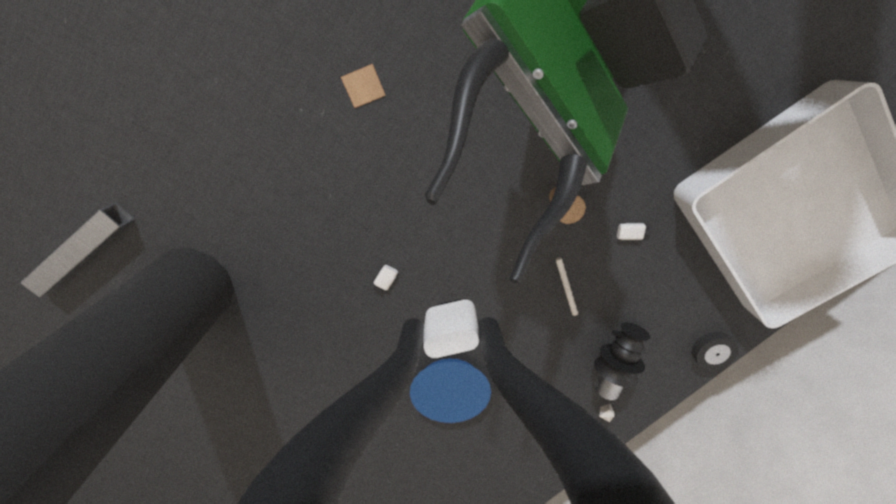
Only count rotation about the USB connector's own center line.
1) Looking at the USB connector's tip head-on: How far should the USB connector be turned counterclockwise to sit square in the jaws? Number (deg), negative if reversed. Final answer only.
13
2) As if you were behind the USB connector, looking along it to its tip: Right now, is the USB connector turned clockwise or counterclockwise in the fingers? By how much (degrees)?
Counterclockwise, 13 deg
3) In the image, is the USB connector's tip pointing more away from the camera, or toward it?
Away
